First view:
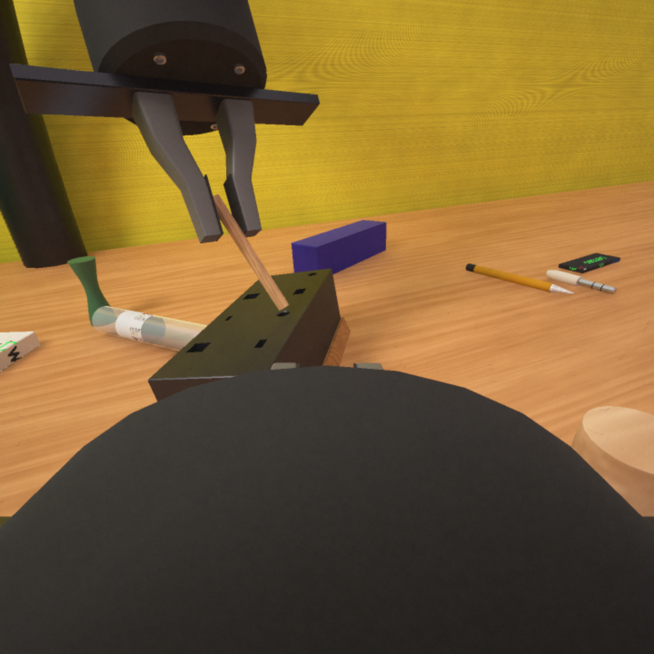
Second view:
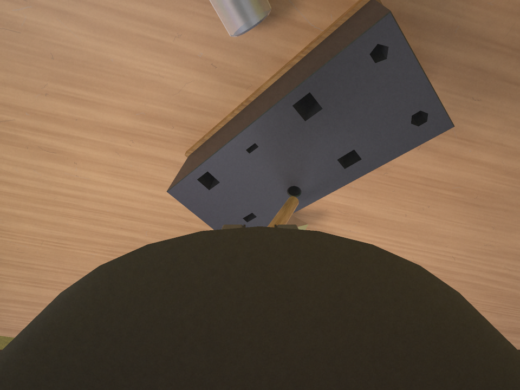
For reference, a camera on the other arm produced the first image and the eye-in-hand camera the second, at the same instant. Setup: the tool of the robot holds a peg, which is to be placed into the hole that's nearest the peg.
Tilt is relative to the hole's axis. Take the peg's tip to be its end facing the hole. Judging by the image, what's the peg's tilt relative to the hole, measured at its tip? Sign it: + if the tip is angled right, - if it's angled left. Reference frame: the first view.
18.4°

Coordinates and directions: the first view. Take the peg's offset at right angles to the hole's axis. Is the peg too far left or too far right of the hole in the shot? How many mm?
Right, 1 mm

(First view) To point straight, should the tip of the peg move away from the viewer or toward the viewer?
away

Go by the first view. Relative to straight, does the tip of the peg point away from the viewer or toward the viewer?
toward

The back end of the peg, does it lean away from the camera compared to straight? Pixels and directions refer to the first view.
Yes

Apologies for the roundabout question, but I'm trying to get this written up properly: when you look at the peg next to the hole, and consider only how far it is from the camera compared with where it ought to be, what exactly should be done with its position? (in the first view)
Move it farther from the camera
